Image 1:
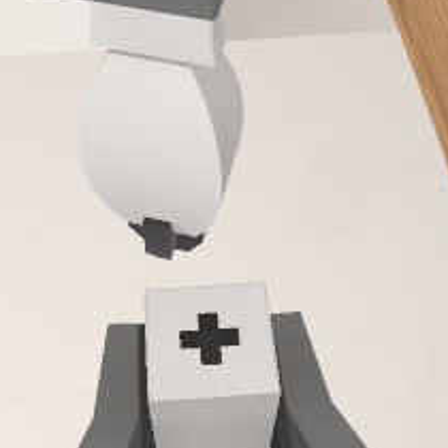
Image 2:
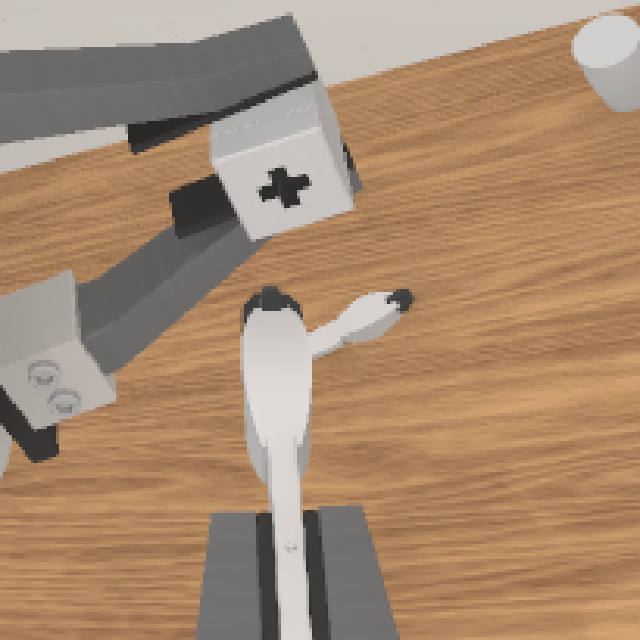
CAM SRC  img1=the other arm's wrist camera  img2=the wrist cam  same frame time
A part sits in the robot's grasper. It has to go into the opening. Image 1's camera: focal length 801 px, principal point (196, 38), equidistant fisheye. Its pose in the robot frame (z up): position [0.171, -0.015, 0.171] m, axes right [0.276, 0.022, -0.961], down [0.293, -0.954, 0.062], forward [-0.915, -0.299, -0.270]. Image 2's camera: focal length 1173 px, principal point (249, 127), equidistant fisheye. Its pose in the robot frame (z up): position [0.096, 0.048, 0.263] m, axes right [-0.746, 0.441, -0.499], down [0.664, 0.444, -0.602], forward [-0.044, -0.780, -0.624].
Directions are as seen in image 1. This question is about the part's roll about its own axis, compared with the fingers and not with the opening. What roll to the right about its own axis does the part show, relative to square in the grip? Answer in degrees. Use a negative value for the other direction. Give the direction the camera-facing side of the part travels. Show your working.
Across its tip, its midline runs from (149, 237) to (190, 246)
Square in the fingers, that would run from (149, 237) to (190, 246)
So it's rolled about 0°
Final answer: 0
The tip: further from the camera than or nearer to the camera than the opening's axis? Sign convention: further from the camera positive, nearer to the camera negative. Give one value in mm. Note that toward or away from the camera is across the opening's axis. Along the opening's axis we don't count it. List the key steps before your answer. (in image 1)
Image 1: tip at (170, 241), opening at (209, 338)
Image 2: tip at (270, 297), opening at (284, 187)
Let g be the gap along the axis, d the offset away from image 1's camera, and s the offset to the right in image 1
s ≈ -4.3 mm
In image 1 it looks 10.0 mm out along the axis: 0.45 g + 0.89 d + 0.04 s = 10.0
In image 2 it looks 14.2 mm out along the axis: 0.62 g - 0.17 d + 0.77 s = 14.2
Solving: g = 27.6 mm, d = -2.5 mm
Final answer: -2.5
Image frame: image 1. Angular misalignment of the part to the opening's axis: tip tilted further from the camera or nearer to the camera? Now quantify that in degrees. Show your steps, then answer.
Tip at (170, 241)
30 mm back along its center line: (156, 22)
If it were straight, that would be at (156, 20)
The difference has a component of 2.0 px nearer to the camera
At about 8.47 px/mm, that's 2.0 / 8.47 = 0.2 mm
Its tail end leans asin(0.2 / 30) = 0° that way
Final answer: 0°
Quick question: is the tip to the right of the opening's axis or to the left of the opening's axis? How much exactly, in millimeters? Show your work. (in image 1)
Tip at (170, 241), opening at (209, 338)
Gap along the axis ≈ 27.5 mm
Pushed straight in, it lands at (177, 356)
Its miss has a component of 32.4 px to the left
Scale that way ≈ 7.58 px/mm
Offset = 32.4 / 7.58 = 4.3 mm
Final answer: 4.3 mm left
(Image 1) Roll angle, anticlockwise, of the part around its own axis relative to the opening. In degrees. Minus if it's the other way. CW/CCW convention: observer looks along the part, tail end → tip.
-19
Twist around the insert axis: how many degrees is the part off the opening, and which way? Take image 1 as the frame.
19°, clockwise
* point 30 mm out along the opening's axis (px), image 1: (210, 207)
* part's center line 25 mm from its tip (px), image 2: (280, 444)
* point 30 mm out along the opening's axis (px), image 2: (299, 327)
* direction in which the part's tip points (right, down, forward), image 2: [-0.04, -0.58, 0.82]
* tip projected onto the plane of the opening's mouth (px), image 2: (259, 171)
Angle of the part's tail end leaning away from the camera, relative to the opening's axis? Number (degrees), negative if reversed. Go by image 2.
0
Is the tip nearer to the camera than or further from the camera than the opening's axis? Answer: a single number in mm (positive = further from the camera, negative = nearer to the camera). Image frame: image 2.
-3.6
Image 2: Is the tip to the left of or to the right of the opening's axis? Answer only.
left
